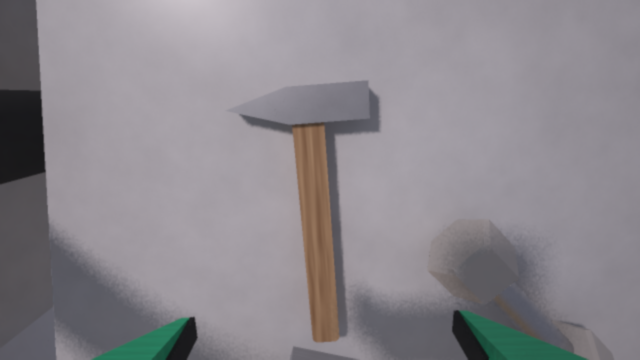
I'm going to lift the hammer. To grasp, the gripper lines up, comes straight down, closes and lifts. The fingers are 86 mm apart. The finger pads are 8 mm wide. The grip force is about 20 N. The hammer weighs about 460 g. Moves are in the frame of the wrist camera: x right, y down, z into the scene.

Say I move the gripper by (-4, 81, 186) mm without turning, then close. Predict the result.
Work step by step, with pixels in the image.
Open fingertips: (269, 323) and (364, 320)
Their height above the table: 2 mm
Way in: clear.
The fingers overlap it by 17 mm from their tips.
Width at the pads: 22 mm
Once gripped, the pads press on it head-on.
Weight: about 460 g
Center of mass: (312, 120), 182 mm horizontally from the middle of where it's gripped
That's more twist than the pads can resist.
Answer: It swings in the fingers, since they grip too far from its center of mass.
